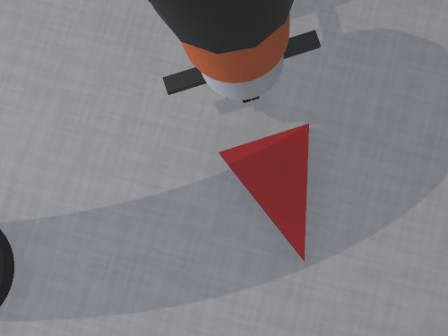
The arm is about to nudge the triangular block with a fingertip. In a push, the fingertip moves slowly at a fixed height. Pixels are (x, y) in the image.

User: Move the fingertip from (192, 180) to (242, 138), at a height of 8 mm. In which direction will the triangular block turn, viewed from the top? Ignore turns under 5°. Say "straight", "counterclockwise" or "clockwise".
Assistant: clockwise
